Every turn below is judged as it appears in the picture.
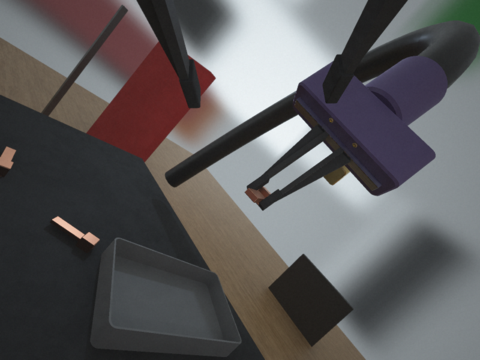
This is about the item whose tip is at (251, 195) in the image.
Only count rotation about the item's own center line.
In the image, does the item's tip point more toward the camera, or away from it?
Toward
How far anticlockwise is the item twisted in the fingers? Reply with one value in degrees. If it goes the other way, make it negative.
5
